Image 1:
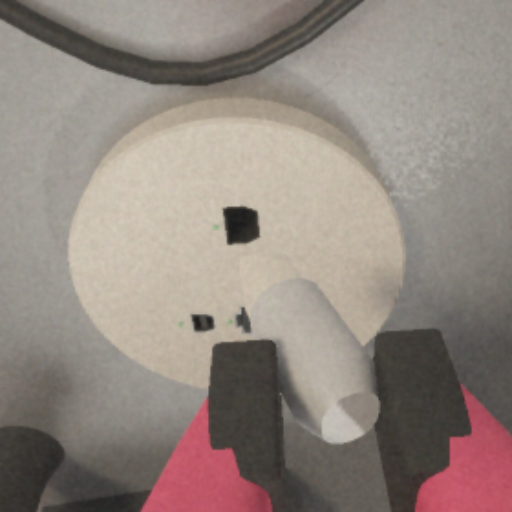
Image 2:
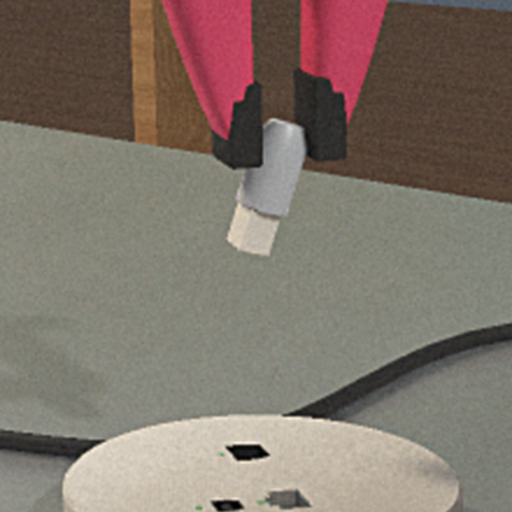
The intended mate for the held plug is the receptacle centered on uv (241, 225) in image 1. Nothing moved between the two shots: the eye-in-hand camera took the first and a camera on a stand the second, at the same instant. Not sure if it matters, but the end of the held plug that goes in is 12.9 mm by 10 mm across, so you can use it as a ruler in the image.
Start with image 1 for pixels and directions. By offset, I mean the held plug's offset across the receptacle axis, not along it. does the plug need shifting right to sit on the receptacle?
no
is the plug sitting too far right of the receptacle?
yes
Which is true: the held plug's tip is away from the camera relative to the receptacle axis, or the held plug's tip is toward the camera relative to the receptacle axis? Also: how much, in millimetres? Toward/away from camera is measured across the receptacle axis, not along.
Toward, 22.5 mm
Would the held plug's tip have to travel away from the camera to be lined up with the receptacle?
Yes
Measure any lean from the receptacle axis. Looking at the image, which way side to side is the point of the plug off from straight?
Left
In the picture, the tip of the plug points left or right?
left
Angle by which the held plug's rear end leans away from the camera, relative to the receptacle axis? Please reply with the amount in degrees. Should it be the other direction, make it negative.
-2.8
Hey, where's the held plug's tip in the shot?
(264, 277)
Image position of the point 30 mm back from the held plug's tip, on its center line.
(324, 375)
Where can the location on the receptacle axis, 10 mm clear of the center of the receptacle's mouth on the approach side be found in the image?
(241, 243)
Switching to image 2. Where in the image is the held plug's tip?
(248, 249)
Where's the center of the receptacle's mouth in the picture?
(248, 451)
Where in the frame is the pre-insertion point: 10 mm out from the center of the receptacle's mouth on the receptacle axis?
(247, 420)
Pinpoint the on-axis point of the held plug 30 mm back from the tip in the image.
(277, 155)
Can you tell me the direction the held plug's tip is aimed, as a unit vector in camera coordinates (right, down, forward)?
[-0.26, 0.95, 0.17]
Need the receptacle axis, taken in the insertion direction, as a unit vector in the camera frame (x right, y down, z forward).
[0.07, 0.97, 0.21]
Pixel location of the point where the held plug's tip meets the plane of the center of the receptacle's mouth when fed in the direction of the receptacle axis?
(252, 425)
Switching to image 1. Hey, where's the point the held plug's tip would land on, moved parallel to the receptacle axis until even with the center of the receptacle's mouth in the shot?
(262, 158)
